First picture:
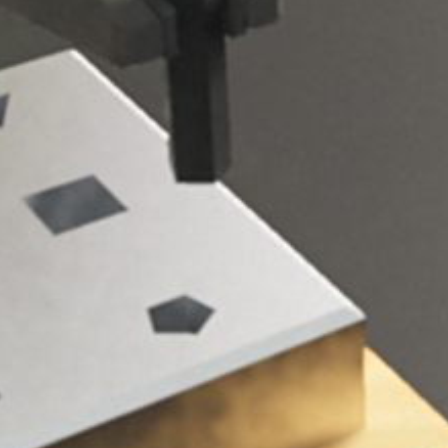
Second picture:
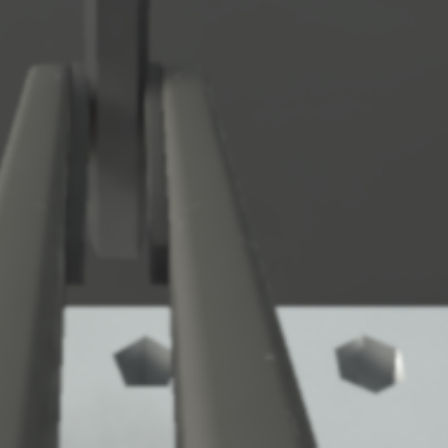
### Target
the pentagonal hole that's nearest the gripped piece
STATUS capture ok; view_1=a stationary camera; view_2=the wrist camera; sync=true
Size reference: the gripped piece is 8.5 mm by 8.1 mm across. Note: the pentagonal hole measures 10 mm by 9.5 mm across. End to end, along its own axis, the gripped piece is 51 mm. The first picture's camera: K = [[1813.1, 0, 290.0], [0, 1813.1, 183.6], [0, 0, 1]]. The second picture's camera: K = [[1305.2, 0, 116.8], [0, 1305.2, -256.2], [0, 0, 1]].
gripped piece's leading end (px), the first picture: (198, 170)
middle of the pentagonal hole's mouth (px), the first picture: (179, 315)
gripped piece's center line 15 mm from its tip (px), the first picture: (192, 71)
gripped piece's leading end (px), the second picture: (117, 238)
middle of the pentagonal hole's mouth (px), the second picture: (146, 363)
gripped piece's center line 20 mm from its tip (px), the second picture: (117, 121)
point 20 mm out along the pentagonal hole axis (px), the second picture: (147, 255)
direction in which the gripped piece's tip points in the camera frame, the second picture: [0.00, 0.93, 0.36]
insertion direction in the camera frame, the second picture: [0.00, 0.93, 0.36]
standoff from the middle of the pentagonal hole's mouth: 23 mm
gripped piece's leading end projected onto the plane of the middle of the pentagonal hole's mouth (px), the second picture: (117, 361)
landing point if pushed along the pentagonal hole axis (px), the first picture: (207, 307)
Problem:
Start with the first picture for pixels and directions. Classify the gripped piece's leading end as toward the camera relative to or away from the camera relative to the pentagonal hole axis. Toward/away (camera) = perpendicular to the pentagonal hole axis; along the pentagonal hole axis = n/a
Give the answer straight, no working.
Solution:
away
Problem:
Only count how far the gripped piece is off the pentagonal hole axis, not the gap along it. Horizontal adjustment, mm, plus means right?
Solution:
-4 mm
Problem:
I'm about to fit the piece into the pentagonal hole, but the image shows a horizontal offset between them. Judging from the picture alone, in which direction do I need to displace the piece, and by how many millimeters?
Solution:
Left, 4 mm.
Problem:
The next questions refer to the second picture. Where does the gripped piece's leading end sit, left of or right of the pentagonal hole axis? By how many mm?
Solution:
4 mm left
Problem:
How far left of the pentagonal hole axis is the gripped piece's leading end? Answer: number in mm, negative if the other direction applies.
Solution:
+4
